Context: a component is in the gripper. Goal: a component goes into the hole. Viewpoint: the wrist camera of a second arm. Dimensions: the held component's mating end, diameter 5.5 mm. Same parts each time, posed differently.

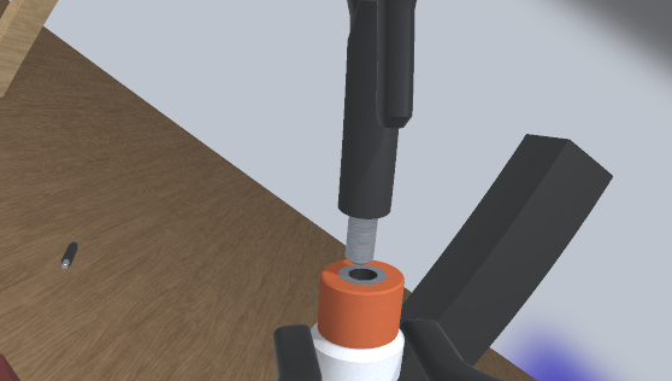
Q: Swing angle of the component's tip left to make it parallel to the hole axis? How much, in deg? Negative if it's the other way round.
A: -1.7

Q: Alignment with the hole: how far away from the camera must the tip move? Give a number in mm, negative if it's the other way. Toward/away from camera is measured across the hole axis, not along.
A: 1

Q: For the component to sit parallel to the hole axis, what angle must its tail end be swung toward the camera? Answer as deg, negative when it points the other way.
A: -6.4

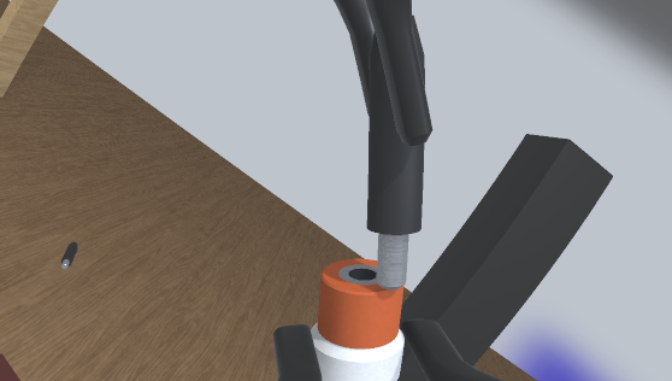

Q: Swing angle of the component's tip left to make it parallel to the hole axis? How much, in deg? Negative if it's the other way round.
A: 2.1

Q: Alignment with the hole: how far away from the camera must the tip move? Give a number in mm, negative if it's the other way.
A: 6

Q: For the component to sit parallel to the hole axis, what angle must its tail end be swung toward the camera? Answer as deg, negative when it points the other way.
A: 5.5

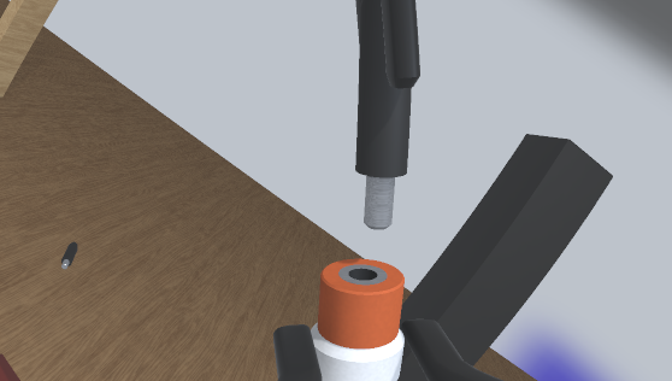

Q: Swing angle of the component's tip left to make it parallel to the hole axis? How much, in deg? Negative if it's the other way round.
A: 0.0

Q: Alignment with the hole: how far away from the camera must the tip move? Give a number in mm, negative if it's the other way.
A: -3

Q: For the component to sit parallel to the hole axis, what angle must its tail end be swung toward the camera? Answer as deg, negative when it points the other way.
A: 0.0

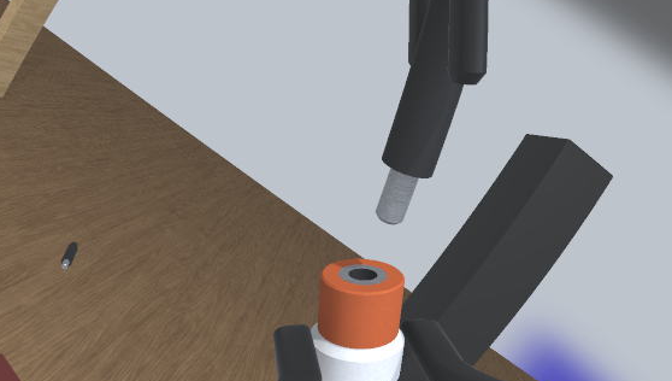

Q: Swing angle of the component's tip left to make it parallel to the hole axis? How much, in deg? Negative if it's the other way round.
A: -14.8

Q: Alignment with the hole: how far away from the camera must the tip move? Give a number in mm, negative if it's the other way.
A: 1

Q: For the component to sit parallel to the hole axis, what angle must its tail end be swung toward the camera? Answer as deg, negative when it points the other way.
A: -5.8

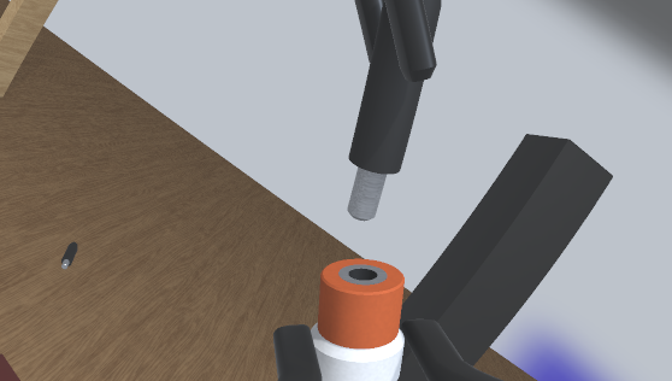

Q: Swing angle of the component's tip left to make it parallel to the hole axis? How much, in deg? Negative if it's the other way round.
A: -10.9

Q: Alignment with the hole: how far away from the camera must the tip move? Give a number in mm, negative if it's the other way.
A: 0

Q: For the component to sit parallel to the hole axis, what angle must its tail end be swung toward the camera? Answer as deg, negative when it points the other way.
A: -7.7

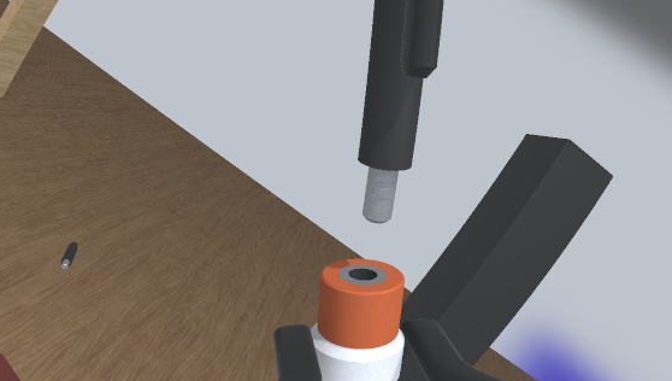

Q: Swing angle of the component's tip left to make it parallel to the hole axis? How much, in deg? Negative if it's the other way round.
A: -4.5

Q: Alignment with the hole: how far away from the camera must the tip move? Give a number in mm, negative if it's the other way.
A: 2

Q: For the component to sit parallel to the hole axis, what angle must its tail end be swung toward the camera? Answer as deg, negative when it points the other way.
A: -2.6

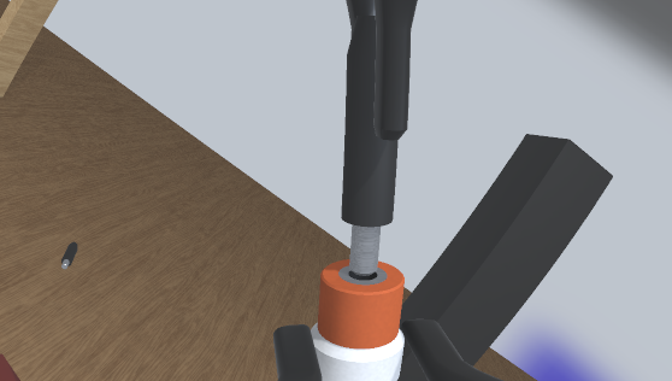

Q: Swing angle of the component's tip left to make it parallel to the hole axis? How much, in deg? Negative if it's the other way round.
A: 0.0

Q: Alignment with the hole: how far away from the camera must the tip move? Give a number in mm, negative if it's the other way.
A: 0

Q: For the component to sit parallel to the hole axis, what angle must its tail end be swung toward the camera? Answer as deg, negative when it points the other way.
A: 0.0

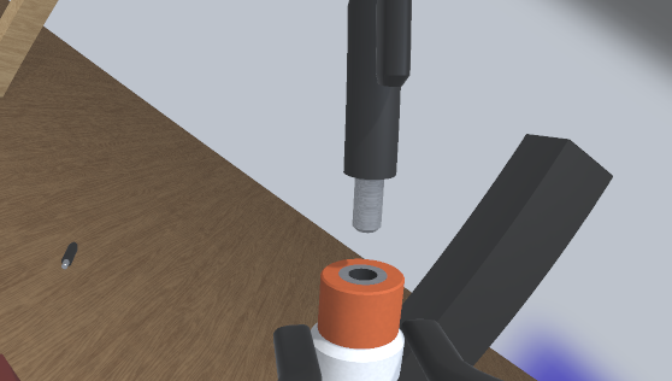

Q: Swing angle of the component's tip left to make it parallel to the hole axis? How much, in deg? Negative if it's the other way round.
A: 0.0

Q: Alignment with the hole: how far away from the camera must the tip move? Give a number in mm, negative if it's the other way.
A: 0

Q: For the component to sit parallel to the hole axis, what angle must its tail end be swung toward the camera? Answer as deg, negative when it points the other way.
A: 0.0
